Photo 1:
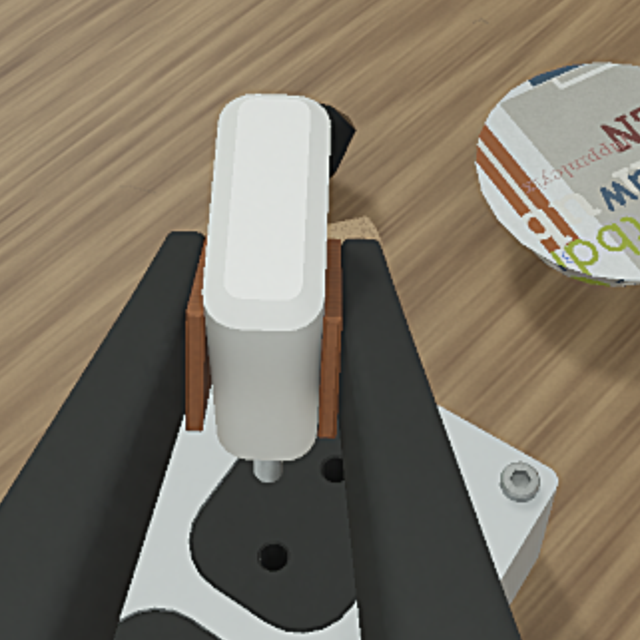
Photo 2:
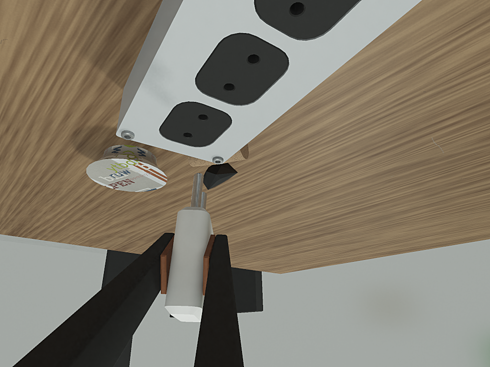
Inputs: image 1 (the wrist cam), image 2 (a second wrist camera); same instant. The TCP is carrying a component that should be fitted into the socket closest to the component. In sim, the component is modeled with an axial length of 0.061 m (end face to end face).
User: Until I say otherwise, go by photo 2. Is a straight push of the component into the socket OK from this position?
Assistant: Not yet. Swing the component's rear end 3.4° right and 3.8° farther from the camera, pivoting on its leading end. Roll it 31.7° clockwise, as seen from its rear end. Shift the component 4 mm left and 1 mm closer to the camera. Then guide it straight in.
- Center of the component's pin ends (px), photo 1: (272, 410)
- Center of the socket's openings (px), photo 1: (305, 512)
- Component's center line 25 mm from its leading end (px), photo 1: (270, 336)
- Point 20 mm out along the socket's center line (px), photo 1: (301, 459)
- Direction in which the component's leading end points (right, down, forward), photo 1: [0.00, 0.56, 0.83]
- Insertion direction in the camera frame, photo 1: [0.05, 0.62, 0.78]
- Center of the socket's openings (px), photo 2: (194, 127)
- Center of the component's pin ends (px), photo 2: (201, 184)
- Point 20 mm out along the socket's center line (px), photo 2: (193, 160)
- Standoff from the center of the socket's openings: 32 mm
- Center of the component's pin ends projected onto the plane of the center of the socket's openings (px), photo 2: (203, 129)
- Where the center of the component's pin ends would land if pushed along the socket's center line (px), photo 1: (281, 500)
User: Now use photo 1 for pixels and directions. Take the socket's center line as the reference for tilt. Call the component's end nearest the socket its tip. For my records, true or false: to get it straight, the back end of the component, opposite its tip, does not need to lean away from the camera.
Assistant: False
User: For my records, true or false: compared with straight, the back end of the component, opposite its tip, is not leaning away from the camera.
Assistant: True
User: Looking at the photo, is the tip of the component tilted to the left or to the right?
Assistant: To the left.
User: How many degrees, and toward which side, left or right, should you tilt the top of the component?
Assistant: 2.3 degrees, left
